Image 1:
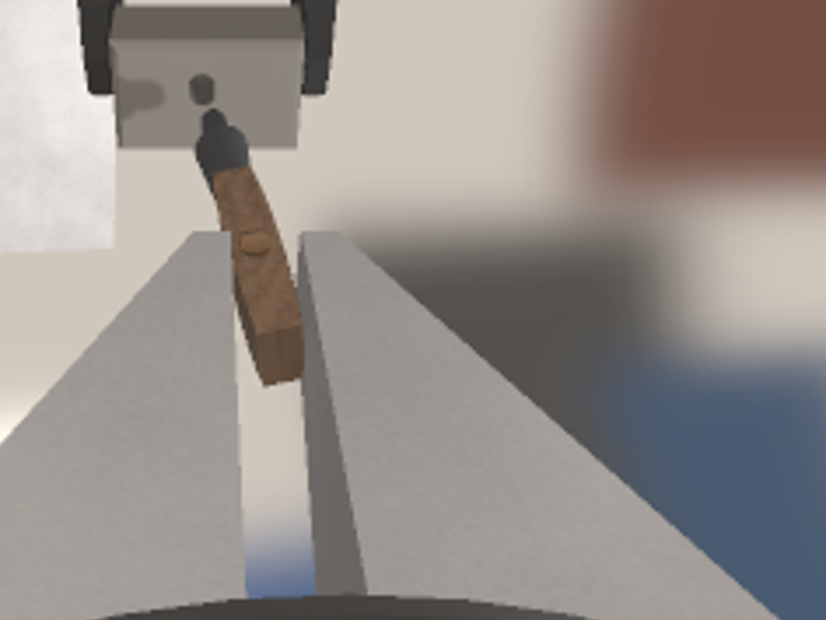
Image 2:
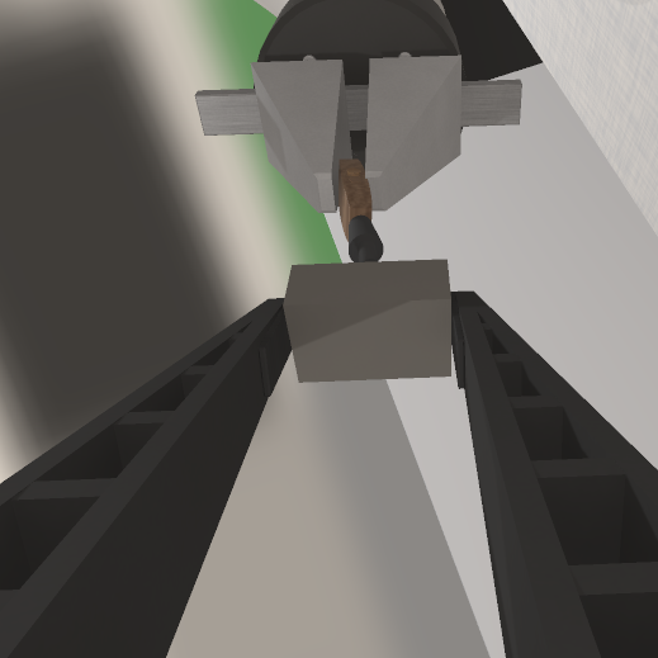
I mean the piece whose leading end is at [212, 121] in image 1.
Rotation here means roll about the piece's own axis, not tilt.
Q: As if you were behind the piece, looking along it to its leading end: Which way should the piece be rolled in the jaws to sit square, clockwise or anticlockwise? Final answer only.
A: Clockwise
